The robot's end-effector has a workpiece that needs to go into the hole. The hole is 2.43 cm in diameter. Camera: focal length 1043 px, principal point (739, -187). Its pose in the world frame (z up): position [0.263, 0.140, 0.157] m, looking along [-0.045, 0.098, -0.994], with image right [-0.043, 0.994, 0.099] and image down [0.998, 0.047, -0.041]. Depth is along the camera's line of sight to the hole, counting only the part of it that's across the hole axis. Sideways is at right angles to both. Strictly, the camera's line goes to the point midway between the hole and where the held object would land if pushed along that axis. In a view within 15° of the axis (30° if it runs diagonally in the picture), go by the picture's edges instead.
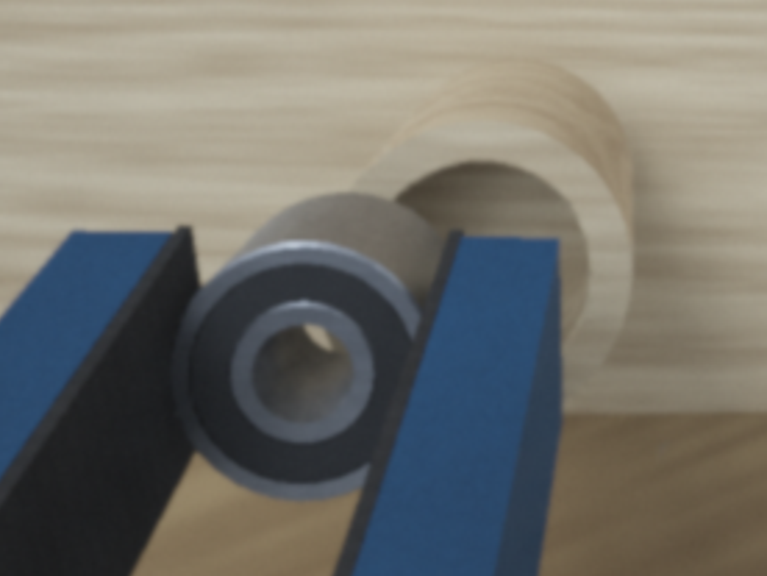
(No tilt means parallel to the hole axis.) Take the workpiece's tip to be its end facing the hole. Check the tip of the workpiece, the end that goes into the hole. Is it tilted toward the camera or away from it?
Toward the camera

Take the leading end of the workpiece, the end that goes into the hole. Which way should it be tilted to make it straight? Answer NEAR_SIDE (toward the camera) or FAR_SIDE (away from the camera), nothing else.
FAR_SIDE
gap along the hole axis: 8 mm
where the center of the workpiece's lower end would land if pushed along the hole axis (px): (367, 276)

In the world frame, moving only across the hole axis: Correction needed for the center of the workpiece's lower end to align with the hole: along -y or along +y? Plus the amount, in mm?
+y, 12 mm
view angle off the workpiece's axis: 32°
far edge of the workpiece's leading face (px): (294, 413)
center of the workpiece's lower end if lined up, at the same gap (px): (465, 308)
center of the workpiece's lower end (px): (346, 308)
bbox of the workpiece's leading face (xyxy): [227, 192, 465, 423]
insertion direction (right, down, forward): [-0.10, 0.04, 0.99]
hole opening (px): (477, 276)

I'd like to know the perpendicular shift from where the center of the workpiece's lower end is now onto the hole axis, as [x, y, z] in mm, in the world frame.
[-0.1, 11.6, 0.0]
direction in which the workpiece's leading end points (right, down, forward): [-0.03, -0.04, 1.00]

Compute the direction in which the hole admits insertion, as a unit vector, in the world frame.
[0.00, 0.00, -1.00]

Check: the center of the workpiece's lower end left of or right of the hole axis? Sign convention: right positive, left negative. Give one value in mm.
-11

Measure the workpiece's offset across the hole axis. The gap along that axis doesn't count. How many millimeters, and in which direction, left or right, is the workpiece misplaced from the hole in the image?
11 mm, left
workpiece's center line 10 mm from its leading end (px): (308, 365)
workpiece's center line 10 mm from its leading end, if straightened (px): (316, 356)

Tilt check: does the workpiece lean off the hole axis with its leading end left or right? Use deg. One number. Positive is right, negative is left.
1

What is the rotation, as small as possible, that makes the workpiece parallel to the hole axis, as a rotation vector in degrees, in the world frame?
[-4, -5, 0]
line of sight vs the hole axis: 22°
